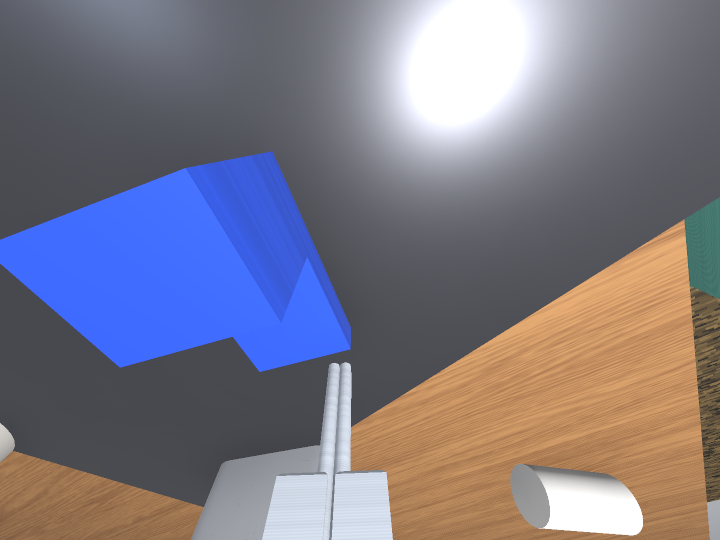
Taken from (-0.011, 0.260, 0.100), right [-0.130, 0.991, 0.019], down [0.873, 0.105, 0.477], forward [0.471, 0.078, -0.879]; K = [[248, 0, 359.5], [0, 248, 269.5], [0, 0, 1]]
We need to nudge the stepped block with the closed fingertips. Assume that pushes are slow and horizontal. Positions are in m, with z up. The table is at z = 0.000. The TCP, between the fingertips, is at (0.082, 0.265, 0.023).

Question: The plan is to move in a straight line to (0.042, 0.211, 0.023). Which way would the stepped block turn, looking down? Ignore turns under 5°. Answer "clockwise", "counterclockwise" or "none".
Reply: clockwise

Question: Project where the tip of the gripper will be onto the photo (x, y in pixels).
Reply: (198, 282)

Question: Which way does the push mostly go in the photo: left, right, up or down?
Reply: left

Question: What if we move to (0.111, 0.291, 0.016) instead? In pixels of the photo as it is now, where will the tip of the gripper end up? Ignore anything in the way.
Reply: (384, 400)

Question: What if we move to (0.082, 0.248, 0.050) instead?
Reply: (287, 430)
